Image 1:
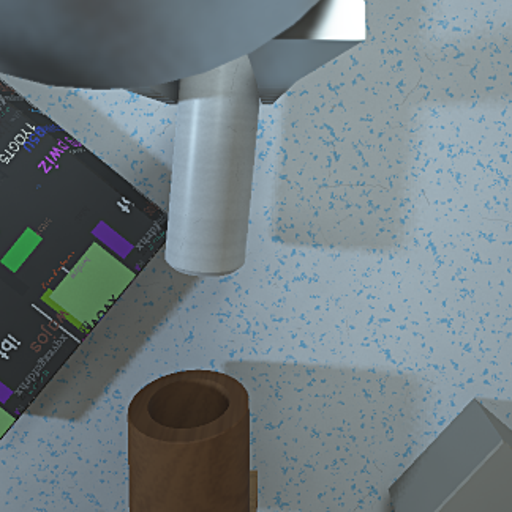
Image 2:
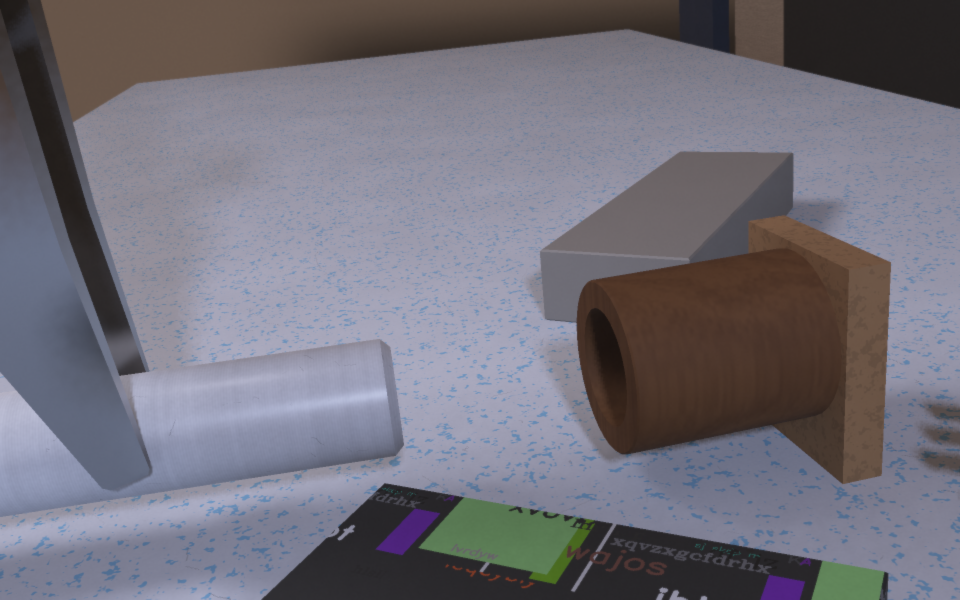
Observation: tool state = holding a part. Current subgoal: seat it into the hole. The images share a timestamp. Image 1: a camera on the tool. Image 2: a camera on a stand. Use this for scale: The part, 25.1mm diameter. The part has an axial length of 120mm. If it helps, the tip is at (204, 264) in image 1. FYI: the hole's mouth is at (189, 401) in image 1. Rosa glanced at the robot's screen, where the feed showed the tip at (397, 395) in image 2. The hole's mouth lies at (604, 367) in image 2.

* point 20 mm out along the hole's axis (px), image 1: (188, 341)
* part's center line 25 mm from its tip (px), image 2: (279, 413)
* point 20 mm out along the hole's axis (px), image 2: (515, 384)
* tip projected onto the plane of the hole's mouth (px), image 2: (596, 358)
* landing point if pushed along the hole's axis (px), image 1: (206, 401)

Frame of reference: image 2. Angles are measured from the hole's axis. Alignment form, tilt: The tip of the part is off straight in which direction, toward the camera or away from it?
The tip is off straight by 5° toward the camera.

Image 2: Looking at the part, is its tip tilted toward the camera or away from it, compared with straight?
toward

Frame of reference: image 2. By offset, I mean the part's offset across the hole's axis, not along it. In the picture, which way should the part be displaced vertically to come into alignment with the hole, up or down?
Down

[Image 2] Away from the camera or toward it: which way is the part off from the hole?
away

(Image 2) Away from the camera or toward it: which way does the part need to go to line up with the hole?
toward
